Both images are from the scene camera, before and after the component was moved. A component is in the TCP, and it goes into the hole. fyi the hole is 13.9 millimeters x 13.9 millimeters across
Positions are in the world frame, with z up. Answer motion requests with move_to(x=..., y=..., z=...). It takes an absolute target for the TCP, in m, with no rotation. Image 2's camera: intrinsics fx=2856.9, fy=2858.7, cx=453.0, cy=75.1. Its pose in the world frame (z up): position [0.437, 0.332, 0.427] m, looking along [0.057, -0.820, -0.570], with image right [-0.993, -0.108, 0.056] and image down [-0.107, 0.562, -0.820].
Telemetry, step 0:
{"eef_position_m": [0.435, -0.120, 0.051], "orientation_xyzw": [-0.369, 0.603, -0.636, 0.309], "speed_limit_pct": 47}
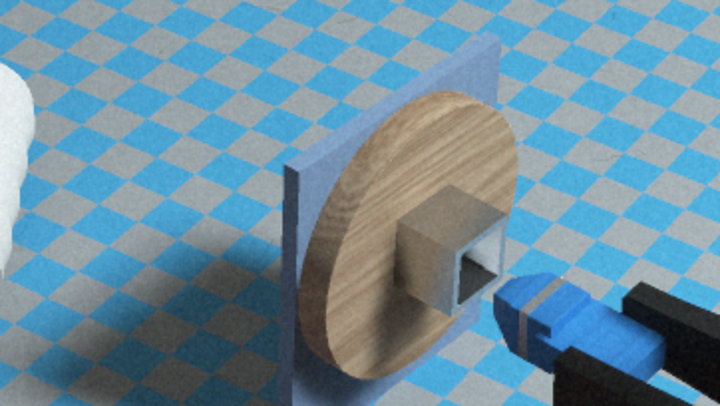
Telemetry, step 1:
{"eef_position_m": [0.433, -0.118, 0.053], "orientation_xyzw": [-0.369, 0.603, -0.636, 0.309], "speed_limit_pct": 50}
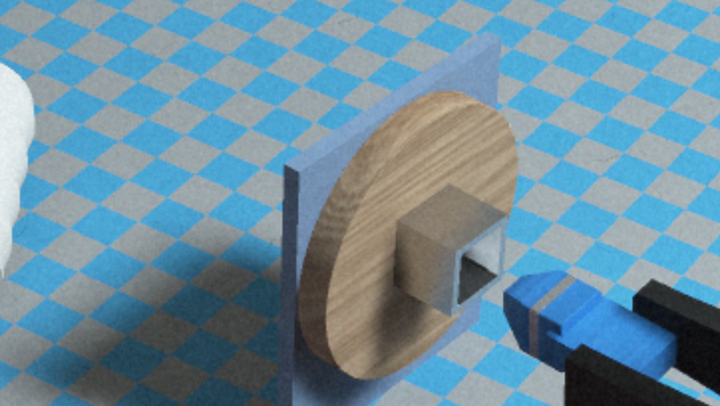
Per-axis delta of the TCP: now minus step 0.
[-0.002, 0.002, 0.002]
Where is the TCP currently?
[0.433, -0.118, 0.053]
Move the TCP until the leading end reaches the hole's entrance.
move_to(x=0.441, y=-0.127, z=0.052)
